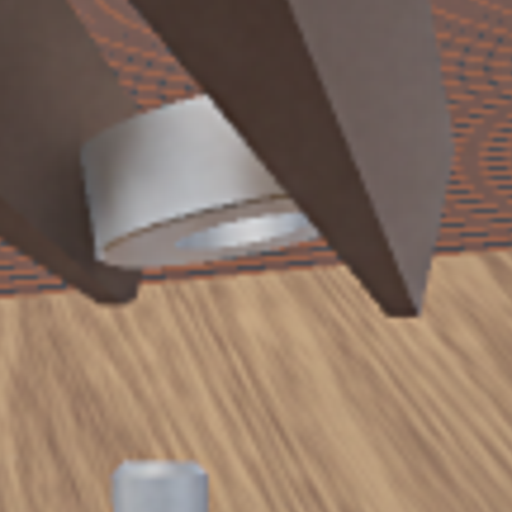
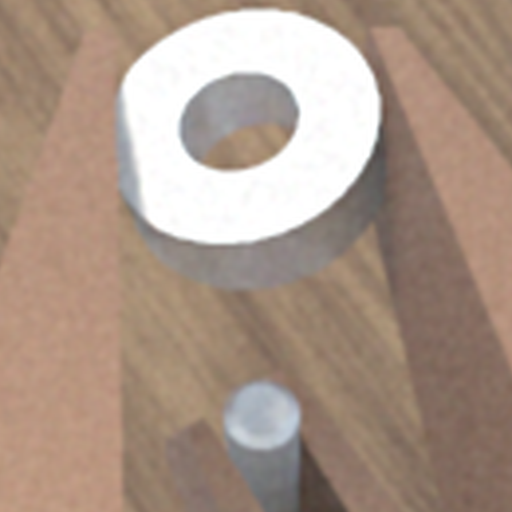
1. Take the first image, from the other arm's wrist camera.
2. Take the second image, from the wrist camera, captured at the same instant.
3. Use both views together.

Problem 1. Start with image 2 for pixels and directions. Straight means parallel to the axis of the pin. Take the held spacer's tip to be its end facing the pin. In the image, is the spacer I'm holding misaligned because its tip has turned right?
Yes
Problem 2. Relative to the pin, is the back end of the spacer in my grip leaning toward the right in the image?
No
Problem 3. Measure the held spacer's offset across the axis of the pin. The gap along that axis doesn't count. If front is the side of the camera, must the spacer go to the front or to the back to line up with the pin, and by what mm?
To the front, 12.7 mm.
